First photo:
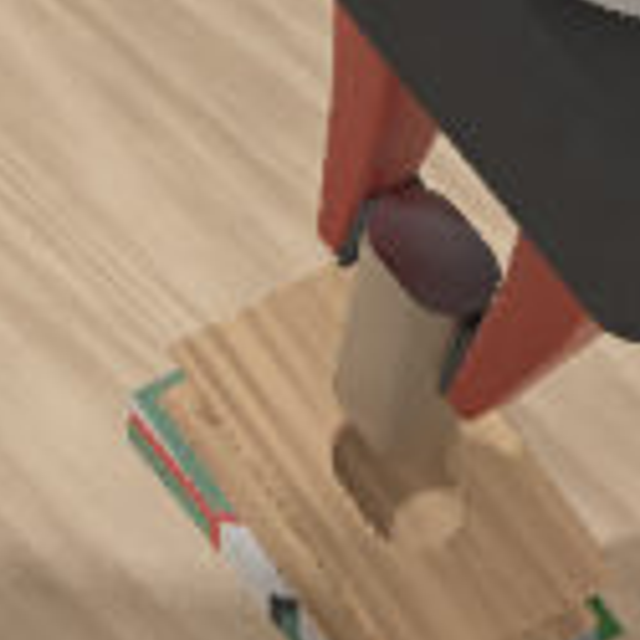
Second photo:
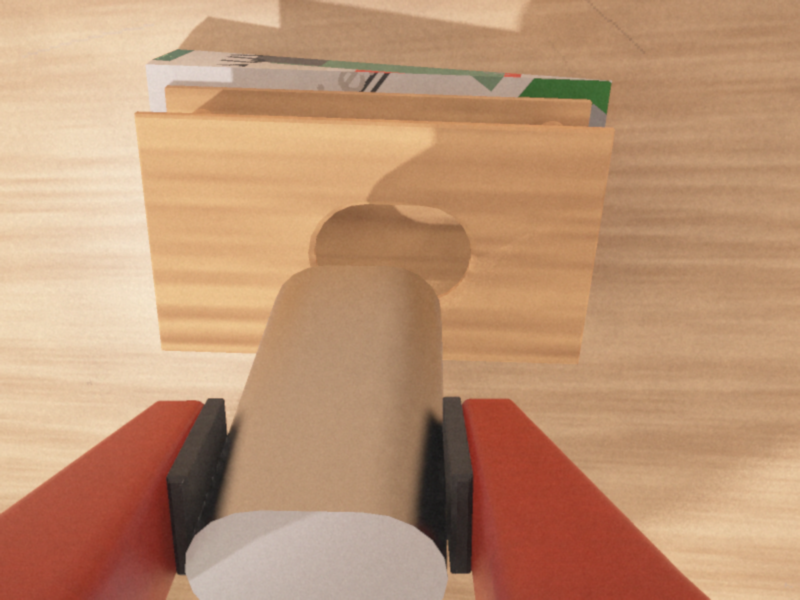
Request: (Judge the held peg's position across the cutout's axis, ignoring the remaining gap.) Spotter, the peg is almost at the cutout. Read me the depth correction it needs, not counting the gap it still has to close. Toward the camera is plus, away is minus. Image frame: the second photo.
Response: +0.9 mm

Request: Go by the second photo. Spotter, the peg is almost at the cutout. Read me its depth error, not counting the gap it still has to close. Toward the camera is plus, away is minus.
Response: -0.9 mm

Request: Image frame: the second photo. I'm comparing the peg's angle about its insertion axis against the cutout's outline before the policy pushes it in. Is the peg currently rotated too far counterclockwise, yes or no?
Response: Yes.

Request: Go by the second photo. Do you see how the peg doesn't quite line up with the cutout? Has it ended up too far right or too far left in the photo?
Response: It's ended up too far left.

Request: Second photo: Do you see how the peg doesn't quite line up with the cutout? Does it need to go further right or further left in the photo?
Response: It needs to go further right.
